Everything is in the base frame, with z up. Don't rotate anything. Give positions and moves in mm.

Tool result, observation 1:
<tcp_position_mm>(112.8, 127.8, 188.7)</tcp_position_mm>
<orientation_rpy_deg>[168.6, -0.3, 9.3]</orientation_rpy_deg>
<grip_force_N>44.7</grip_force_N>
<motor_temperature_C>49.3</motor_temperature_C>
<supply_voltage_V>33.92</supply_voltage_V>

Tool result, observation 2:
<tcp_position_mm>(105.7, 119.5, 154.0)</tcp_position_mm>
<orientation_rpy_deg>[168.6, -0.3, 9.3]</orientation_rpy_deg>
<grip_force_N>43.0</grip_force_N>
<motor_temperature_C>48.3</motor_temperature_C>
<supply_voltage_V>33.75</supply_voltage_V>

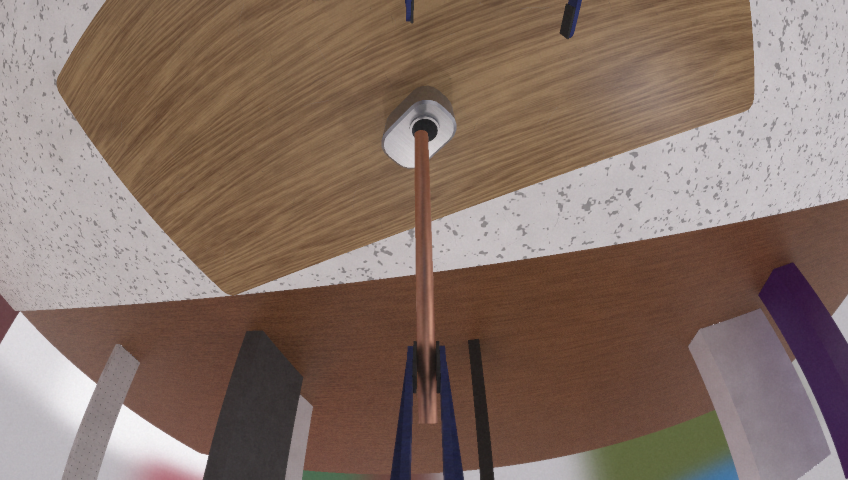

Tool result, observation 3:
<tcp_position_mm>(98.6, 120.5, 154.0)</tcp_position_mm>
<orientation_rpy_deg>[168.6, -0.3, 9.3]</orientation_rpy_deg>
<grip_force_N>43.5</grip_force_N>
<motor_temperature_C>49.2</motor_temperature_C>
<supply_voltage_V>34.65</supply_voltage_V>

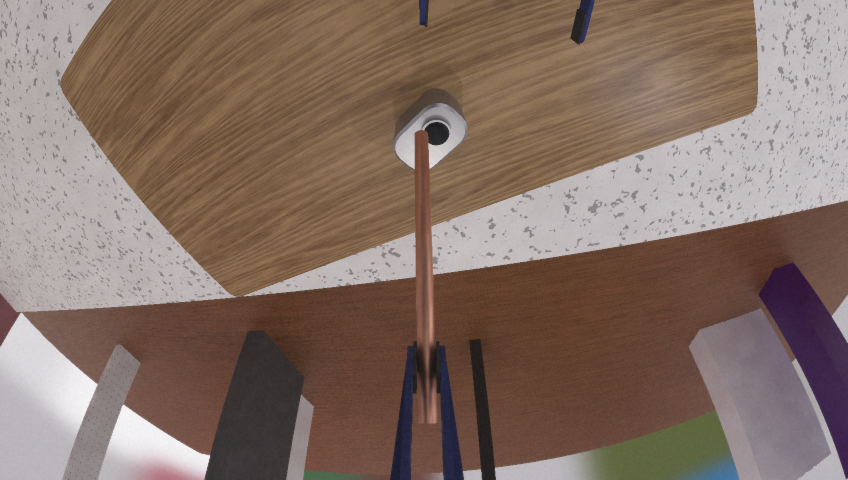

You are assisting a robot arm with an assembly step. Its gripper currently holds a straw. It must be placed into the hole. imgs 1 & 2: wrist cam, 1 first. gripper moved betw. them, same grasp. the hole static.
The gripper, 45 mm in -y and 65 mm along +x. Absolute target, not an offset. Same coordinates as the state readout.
(163.6, 75.5, 154.0)
